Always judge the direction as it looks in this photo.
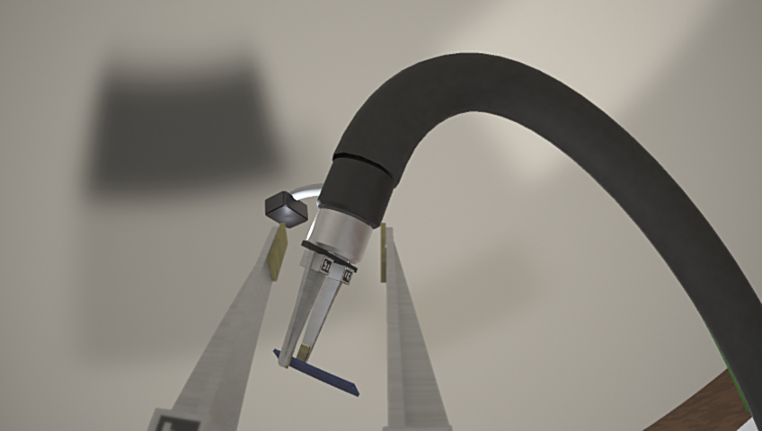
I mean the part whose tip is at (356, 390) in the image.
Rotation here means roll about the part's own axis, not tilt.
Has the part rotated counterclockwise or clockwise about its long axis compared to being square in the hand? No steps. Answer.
clockwise
